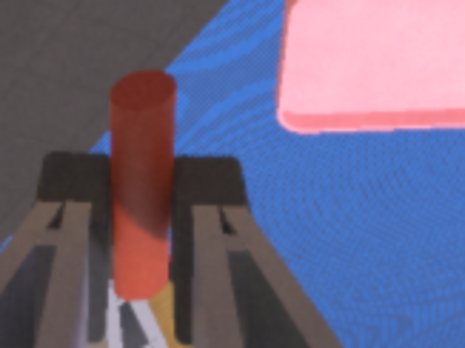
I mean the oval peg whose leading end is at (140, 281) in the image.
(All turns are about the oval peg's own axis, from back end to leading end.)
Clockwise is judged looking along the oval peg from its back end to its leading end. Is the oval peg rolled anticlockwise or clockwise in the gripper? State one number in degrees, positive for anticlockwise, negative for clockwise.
17
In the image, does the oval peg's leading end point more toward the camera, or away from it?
away
